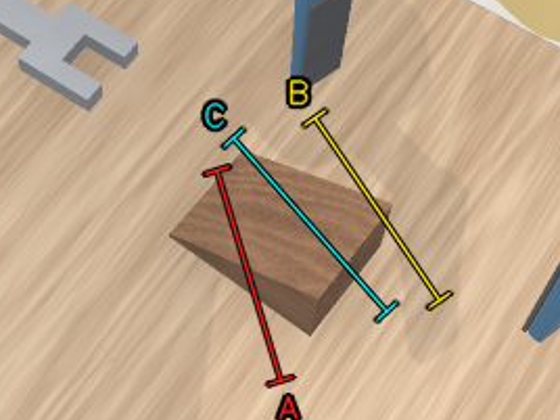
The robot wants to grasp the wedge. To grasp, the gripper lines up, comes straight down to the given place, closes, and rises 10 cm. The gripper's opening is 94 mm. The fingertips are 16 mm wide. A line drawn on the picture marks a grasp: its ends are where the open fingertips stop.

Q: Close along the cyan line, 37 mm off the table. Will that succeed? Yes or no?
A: No
